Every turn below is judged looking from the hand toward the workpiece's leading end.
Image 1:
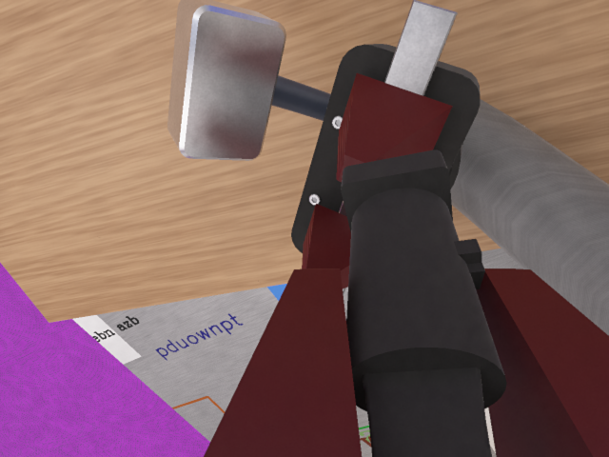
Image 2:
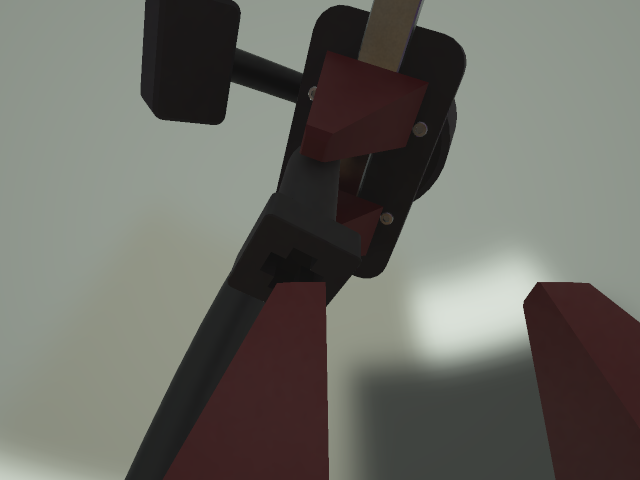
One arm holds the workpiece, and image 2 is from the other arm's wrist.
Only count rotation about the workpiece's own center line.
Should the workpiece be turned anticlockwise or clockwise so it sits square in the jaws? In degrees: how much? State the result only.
15° clockwise

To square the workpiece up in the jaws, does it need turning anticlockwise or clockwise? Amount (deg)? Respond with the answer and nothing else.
15° clockwise

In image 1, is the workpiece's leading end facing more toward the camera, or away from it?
away
